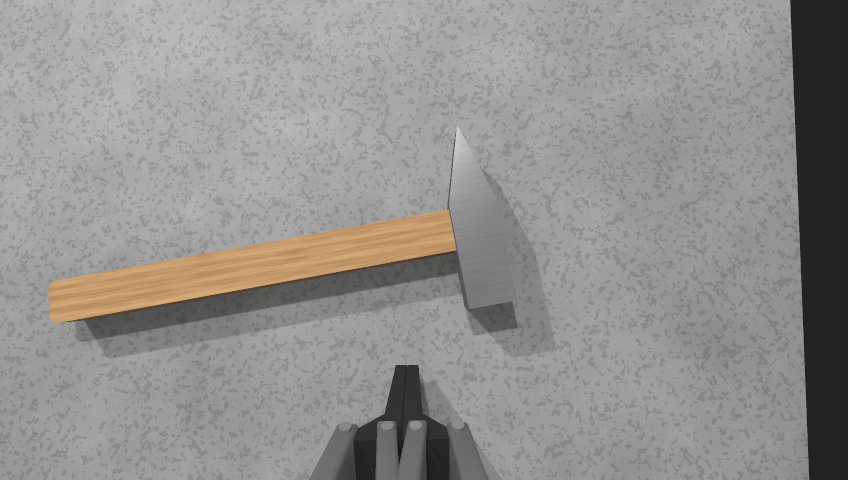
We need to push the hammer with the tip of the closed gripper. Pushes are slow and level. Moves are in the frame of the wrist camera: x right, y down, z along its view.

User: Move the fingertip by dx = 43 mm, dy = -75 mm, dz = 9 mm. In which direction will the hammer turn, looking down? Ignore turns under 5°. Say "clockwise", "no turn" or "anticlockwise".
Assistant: anticlockwise

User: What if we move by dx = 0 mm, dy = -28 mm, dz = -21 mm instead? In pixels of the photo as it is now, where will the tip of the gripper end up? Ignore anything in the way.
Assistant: (405, 333)
